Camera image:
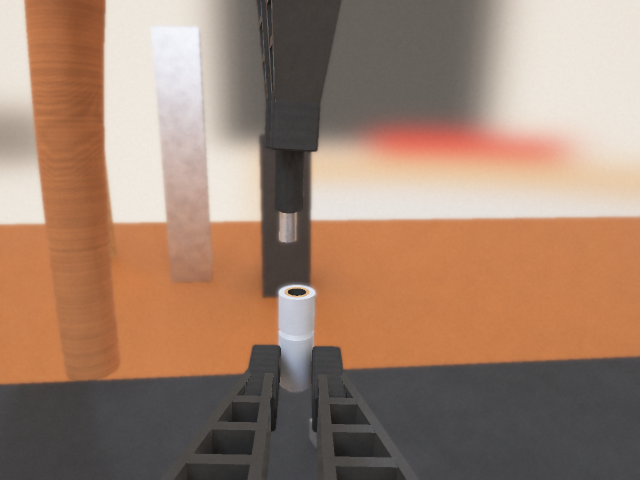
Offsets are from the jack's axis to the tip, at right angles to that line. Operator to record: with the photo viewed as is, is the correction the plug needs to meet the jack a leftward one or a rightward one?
Rightward
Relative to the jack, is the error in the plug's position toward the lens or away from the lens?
Away from the lens
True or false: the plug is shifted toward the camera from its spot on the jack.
False
